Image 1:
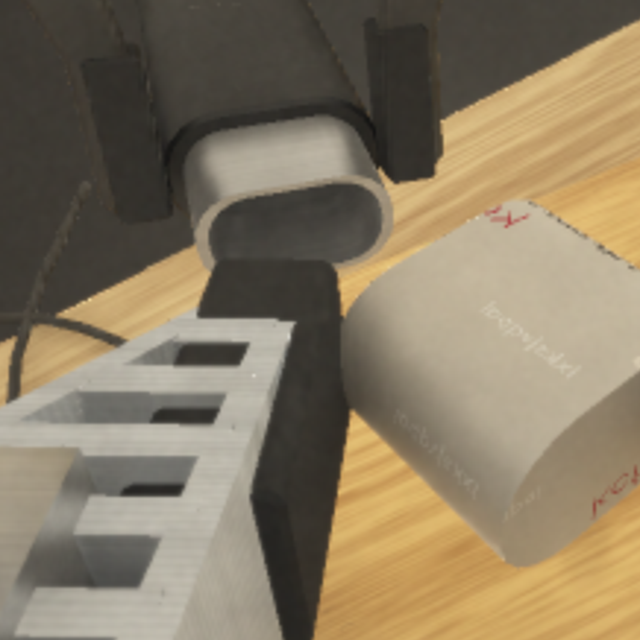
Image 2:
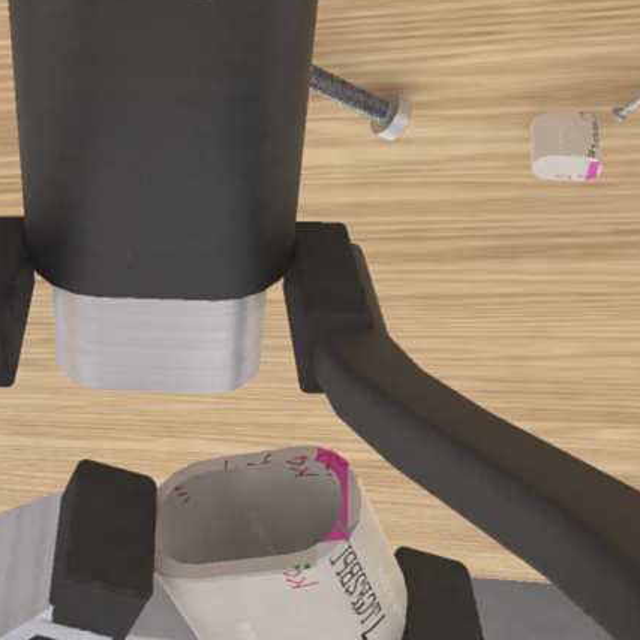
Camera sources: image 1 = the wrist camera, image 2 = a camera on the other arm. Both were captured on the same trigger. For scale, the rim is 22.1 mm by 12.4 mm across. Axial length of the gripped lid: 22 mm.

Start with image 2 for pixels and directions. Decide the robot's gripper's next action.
Tilt the gripped lid's rear end 22 degrees left and 3 degrees closer to the camera, pivoting on its leading end. Turn it 5 degrees clockwise, as seen from its rear end. Shift the gripped lid 10.7 mm left and 3.4 mm farther from the camera. Then slide it straight on.

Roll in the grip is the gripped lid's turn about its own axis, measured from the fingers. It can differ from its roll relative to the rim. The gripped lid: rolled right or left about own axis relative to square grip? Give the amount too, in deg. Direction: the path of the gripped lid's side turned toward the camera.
left, 4 degrees

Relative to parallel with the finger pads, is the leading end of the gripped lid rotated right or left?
left

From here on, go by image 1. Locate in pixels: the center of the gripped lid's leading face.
x=447, y=303

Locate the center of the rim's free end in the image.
x=298, y=231

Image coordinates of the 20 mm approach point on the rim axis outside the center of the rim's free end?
x=336, y=345

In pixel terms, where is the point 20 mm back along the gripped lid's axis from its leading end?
x=603, y=427

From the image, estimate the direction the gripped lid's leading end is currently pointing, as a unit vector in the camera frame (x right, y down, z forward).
[-0.65, -0.51, 0.56]

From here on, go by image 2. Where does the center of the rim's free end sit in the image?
x=158, y=349

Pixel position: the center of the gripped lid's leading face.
x=247, y=510

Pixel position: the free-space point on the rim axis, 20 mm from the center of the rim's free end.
x=156, y=471

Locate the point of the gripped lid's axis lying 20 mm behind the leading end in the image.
x=298, y=603

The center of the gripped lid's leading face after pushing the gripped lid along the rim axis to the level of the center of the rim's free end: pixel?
x=258, y=378

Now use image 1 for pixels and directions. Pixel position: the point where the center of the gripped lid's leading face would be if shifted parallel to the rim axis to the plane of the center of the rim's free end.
x=388, y=186

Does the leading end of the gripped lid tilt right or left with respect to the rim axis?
left

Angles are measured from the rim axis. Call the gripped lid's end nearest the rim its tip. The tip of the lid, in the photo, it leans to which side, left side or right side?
left
